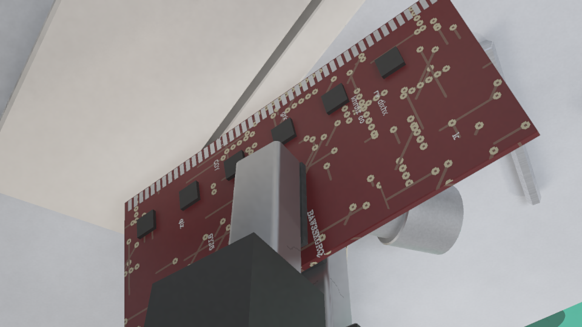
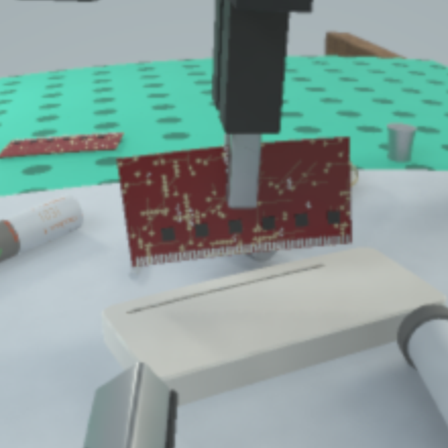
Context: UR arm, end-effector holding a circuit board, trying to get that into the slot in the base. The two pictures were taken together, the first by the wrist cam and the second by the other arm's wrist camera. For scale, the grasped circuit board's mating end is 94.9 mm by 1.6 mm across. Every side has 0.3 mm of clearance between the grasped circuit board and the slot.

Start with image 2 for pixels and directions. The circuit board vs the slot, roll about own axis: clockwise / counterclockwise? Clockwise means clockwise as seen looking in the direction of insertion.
clockwise
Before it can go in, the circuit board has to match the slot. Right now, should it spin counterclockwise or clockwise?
counterclockwise
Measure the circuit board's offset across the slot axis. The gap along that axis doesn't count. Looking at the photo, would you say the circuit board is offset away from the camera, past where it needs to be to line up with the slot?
Yes
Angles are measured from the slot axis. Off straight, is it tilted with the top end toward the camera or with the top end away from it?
Top away
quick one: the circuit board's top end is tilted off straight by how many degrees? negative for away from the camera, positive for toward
-5°
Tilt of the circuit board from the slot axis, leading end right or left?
right
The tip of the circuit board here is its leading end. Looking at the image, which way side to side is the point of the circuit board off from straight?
Right
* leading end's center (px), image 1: (269, 106)
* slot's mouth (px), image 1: (277, 54)
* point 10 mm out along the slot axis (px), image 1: (280, 77)
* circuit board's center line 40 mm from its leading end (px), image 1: (300, 235)
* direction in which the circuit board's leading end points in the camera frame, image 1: [-0.18, -0.70, 0.69]
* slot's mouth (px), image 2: (231, 286)
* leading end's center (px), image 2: (243, 253)
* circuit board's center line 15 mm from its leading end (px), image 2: (240, 220)
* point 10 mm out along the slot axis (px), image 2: (231, 265)
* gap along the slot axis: 14 mm
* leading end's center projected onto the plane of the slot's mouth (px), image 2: (243, 282)
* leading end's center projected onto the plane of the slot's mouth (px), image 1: (266, 71)
